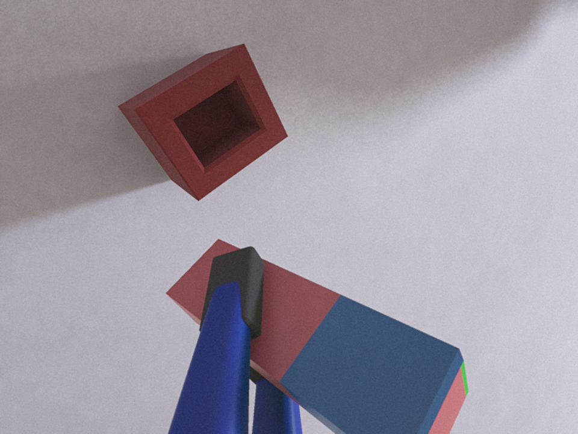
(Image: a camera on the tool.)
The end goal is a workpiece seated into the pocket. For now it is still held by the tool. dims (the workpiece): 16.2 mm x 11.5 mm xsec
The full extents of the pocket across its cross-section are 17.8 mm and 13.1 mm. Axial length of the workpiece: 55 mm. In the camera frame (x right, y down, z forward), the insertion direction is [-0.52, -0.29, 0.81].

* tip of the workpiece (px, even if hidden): (204, 279)
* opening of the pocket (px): (221, 124)
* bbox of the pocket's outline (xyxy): [173, 79, 262, 168]
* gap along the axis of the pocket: 10.7 mm
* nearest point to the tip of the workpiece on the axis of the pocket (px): (239, 128)
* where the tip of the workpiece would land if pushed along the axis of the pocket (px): (190, 261)
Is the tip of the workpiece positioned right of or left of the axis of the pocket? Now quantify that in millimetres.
10.4 mm left
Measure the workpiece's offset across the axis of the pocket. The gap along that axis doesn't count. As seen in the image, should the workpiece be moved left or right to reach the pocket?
Right
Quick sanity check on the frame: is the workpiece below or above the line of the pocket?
Below
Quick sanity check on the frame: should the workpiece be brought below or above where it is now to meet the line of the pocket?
Above
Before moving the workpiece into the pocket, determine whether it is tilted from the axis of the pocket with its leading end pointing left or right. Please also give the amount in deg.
13° left
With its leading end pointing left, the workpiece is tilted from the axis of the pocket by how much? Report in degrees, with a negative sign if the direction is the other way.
13
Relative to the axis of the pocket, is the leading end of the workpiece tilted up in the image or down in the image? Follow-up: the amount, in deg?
1° down
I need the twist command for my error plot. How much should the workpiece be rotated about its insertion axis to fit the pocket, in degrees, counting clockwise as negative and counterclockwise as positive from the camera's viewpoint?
-2°
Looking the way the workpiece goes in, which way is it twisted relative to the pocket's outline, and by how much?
Counterclockwise, 2°
